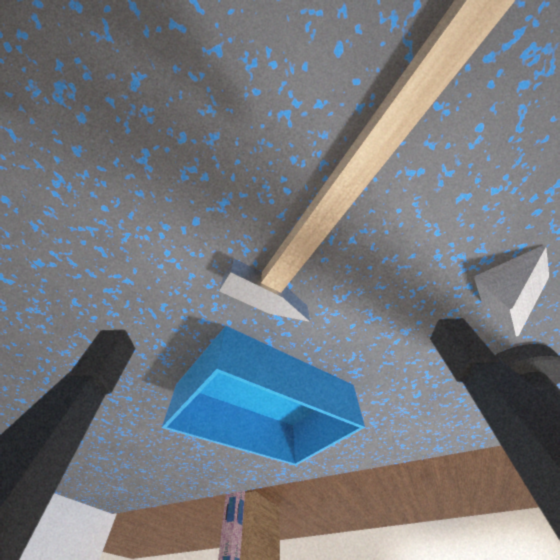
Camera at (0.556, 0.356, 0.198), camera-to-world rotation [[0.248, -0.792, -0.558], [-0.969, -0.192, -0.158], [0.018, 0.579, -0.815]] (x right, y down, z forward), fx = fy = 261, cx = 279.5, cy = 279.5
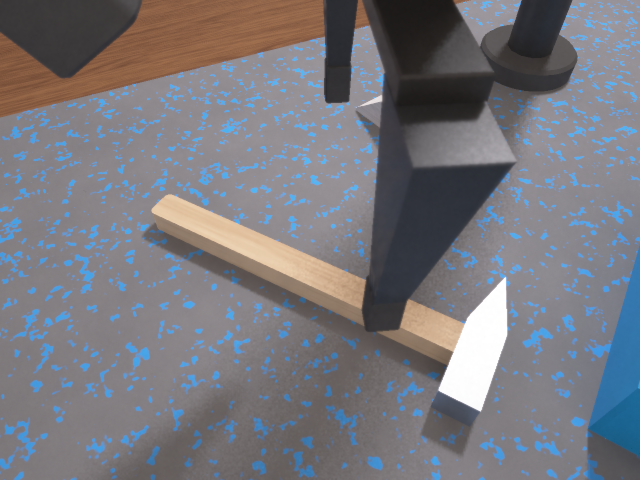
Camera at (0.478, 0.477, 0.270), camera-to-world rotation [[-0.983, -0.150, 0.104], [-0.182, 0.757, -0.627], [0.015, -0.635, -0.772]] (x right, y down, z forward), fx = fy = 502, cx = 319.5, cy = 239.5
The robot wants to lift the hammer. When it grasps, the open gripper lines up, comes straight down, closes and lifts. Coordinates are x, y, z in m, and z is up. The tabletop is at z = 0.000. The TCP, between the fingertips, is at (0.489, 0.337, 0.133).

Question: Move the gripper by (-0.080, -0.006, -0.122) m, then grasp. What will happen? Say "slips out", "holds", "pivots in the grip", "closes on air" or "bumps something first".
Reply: holds

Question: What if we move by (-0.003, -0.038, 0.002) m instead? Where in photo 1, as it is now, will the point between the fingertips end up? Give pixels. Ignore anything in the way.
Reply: (375, 358)

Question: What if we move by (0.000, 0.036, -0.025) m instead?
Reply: (197, 275)

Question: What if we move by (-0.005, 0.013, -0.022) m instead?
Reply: (250, 298)

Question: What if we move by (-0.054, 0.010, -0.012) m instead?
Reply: (234, 386)
